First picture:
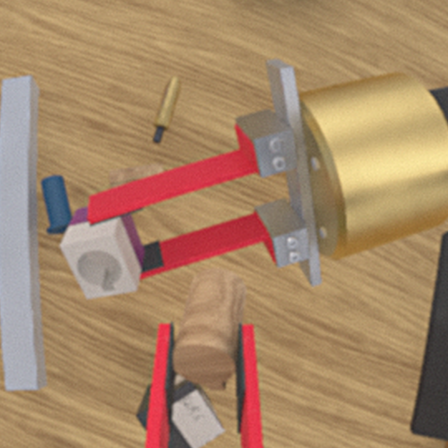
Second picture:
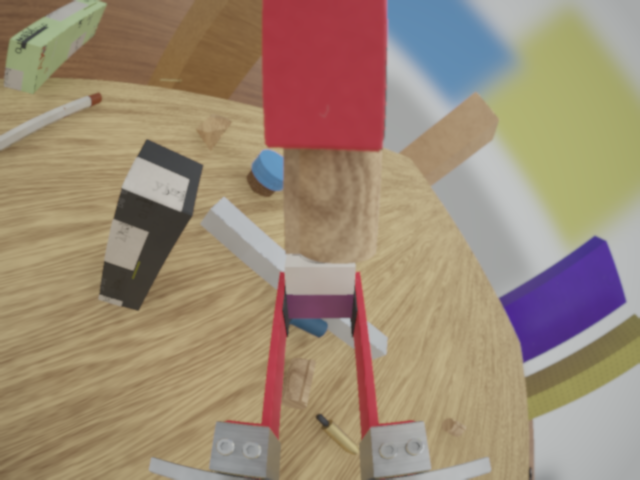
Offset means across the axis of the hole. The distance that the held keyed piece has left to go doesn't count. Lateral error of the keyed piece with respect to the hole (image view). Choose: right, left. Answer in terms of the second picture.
Right
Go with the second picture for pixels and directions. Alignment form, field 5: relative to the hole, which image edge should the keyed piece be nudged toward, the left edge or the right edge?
Left edge
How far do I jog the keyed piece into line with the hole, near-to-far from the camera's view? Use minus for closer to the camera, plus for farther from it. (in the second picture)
+50.4 mm
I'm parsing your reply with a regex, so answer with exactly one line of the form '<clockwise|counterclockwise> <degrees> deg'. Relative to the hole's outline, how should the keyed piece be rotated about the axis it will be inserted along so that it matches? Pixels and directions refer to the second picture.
clockwise 9 deg
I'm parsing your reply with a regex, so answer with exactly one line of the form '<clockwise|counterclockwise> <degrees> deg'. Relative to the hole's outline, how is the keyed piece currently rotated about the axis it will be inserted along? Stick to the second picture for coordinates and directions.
counterclockwise 9 deg
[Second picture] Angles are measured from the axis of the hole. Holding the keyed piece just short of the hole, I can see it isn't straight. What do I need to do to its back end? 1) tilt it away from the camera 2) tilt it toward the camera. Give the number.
2
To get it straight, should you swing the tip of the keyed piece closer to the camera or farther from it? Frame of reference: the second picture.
farther
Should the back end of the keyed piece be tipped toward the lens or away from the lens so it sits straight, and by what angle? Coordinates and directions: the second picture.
Toward the lens, 9°
